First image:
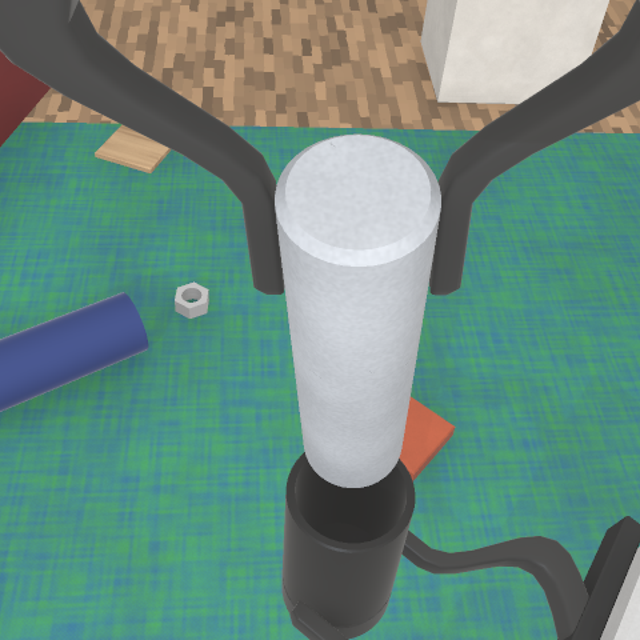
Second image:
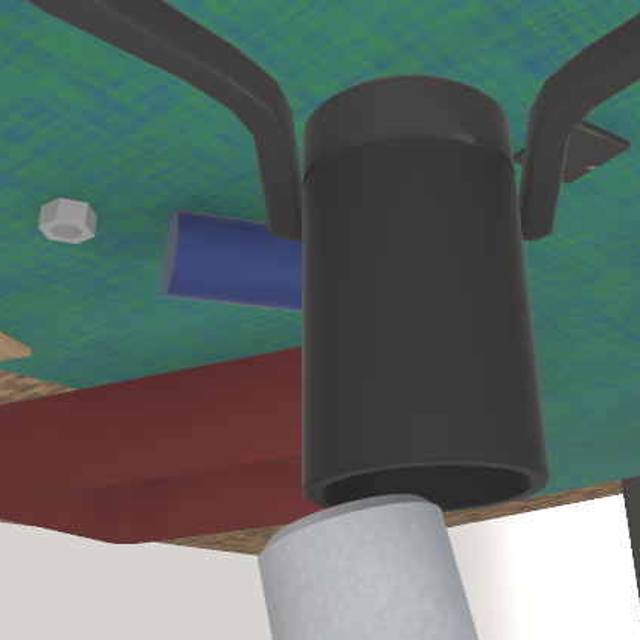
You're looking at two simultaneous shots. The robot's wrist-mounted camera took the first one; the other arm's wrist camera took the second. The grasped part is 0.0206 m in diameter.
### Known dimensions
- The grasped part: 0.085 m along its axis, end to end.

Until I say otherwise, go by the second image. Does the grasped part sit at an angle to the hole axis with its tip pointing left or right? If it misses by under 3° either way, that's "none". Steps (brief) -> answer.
Tip at (348, 524)
10 mm back along its center line: (370, 617)
If it were straight, that would be at (350, 621)
The difference has a component of 20.6 px right
At about 9.5 px/mm, that's 20.6 / 9.5 = 2.2 mm
Its back end leans asin(2.2 / 10) = 13° that way, so its tip points left
=> Left

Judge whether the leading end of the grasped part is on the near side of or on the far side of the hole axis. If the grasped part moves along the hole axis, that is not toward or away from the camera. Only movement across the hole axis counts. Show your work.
The second image: tip at (348, 524), hole at (426, 490)
The first image: tip at (352, 442), hole at (351, 490)
Let g be the gap along the axis, d the offset away from the second image's camera, and s the offset to the right in the second image
s ≈ -8.6 mm
In the second image it looks 3.1 mm out along the axis: 0.98 g + 0.2 d + 0.01 s = 3.1
In the first image it looks -1.2 mm across the axis (right is positive): -0.9 d - 0.43 s = -1.2
Solving: g = 2.1 mm, d = 5.4 mm
=> Far side

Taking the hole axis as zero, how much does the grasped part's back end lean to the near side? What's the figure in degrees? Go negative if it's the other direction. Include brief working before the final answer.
If it were straight, the grasped part would be seen about 80° from end-on
It's seen about 76° from end-on
Its back end leans 80 - 76 = 4° to the near side, so its tip points to the far side
=> 4

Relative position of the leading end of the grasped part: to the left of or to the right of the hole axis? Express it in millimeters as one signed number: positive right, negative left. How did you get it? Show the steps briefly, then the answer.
Tip at (348, 524), hole at (426, 490)
Gap along the axis ≈ 2.1 mm
Pushed straight in, it lands at (347, 505)
Its miss has a component of 78.9 px left
Scale that way ≈ 9.18 px/mm
Offset = 78.9 / 9.18 = 8.6 mm
=> -8.6
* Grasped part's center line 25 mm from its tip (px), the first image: (353, 392)
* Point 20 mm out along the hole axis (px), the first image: (359, 435)
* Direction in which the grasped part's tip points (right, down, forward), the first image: [0.00, 0.53, 0.85]
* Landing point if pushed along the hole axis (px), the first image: (352, 447)
